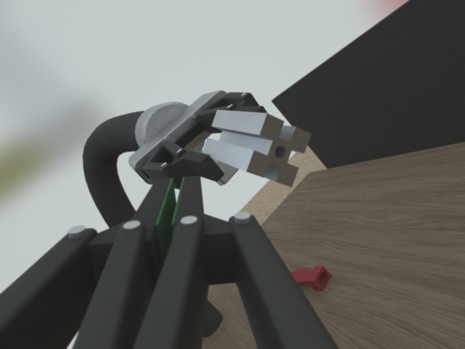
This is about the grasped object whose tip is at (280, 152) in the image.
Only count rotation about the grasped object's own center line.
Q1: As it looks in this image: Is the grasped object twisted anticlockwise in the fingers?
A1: yes
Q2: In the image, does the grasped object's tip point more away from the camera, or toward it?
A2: toward
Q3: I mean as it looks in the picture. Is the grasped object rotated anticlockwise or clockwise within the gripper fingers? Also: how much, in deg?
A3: anticlockwise, 30 degrees
